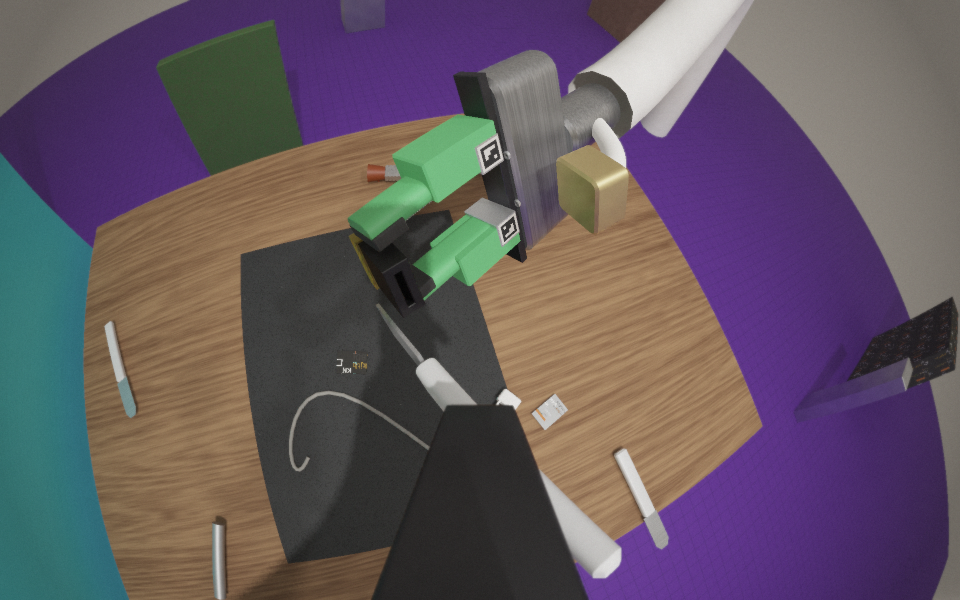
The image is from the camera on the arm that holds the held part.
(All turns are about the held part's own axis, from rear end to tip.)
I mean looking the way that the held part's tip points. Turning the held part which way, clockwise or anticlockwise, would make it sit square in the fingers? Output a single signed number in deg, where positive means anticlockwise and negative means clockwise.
-9
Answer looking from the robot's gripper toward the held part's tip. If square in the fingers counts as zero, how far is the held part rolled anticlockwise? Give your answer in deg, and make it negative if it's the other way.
+9
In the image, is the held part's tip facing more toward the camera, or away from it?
Away
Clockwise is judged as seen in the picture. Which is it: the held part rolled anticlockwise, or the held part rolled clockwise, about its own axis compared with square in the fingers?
Anticlockwise
